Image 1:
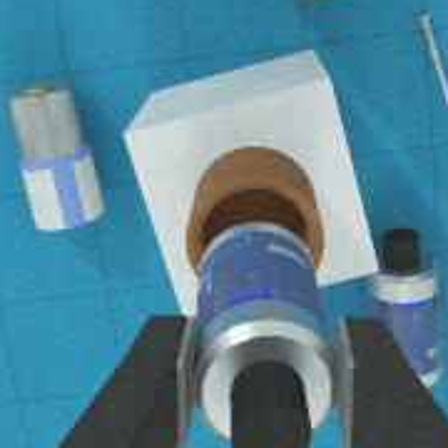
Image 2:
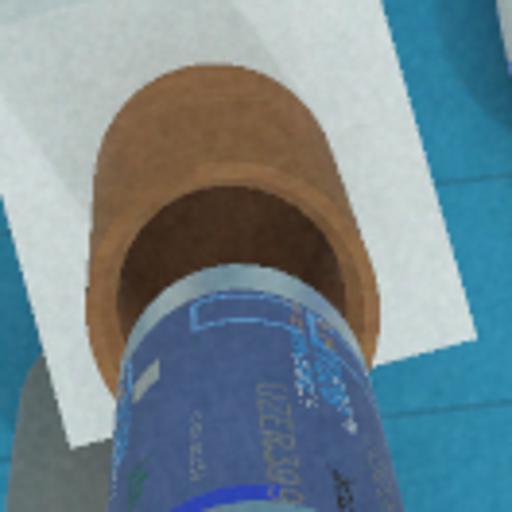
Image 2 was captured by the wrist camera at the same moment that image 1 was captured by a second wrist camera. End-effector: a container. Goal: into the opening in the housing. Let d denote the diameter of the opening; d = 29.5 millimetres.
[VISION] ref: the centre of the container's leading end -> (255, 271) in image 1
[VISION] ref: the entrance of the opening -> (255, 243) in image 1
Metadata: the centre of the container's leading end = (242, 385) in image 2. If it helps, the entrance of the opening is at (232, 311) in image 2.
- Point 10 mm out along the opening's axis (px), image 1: (255, 258)
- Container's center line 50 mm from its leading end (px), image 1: (267, 397)
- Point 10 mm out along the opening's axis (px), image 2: (239, 363)
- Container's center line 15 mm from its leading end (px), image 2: (251, 478)
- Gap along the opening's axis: 15.4 mm
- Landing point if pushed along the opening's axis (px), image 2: (231, 302)
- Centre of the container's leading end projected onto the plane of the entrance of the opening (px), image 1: (255, 247)
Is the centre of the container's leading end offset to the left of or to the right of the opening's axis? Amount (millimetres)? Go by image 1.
Right, 0.1 mm
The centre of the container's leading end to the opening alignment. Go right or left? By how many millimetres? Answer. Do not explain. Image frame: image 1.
Left, 0.1 mm
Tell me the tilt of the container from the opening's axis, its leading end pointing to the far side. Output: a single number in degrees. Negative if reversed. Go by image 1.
-3
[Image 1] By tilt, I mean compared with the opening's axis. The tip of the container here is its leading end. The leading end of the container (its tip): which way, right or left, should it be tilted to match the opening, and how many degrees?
Right, 2°
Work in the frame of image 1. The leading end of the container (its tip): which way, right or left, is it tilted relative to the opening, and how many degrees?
Left, 2°
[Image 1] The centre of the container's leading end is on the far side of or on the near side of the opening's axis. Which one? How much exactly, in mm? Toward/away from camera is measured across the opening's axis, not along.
Far side, 1.1 mm
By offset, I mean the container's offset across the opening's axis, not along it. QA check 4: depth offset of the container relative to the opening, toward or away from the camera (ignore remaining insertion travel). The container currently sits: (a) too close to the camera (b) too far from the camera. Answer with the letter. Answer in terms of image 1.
b
